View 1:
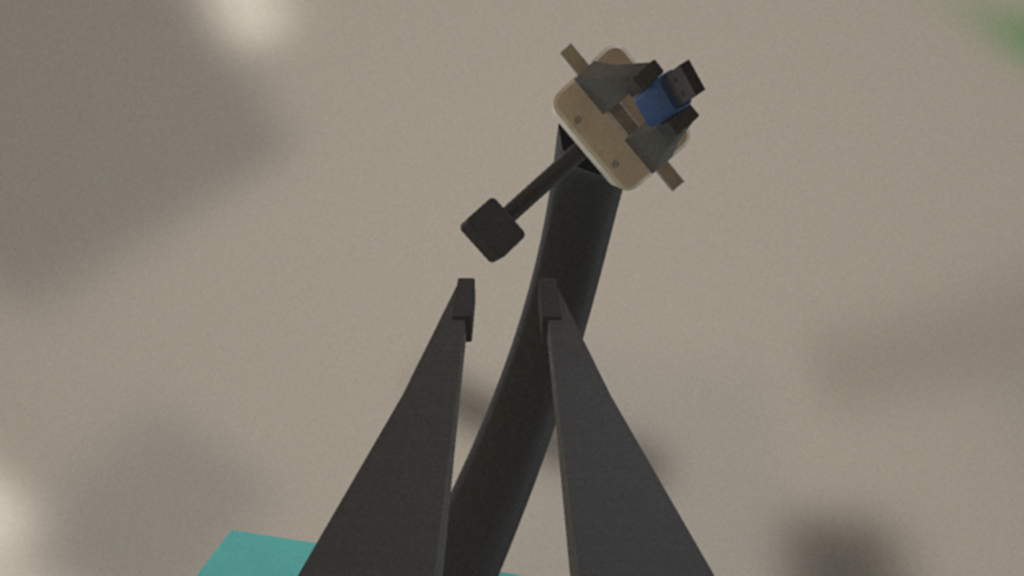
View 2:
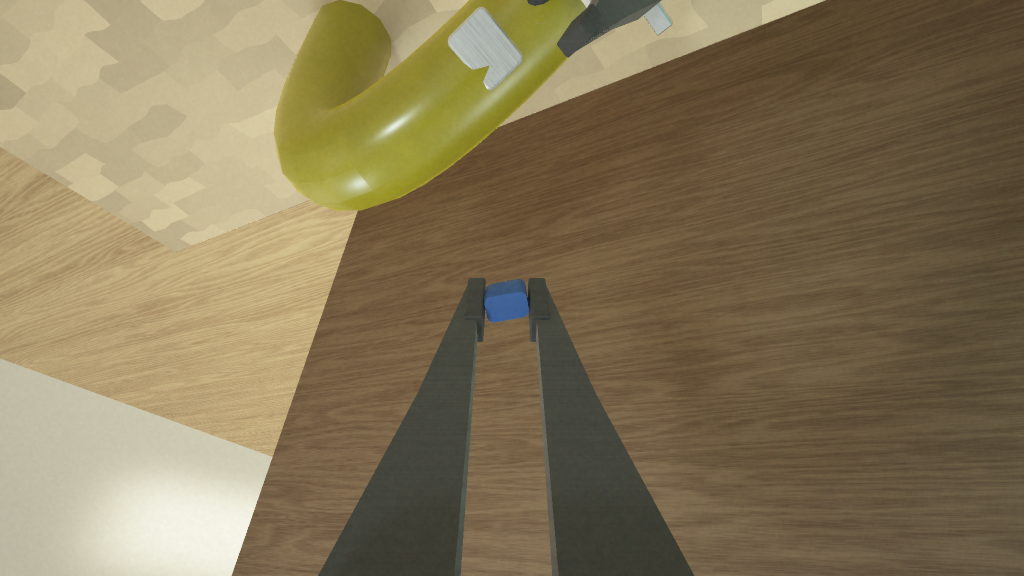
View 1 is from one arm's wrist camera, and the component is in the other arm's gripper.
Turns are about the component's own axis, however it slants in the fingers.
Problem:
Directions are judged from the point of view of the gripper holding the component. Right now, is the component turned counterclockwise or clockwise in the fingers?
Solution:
Counterclockwise
